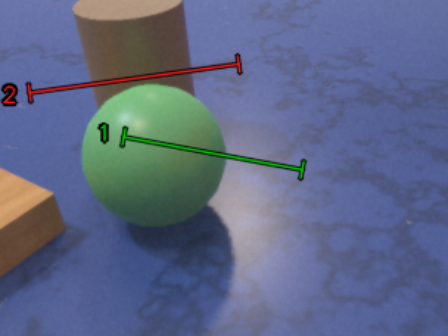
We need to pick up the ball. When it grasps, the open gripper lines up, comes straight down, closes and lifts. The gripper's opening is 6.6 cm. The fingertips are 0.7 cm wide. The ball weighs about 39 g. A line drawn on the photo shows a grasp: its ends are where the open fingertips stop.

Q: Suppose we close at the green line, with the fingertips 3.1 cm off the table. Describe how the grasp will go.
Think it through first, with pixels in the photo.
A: Open fingertips: (123, 137) and (302, 169)
Way in: a finger hits the ball at (113, 99).
Answer: A finger hits the ball on the way in.
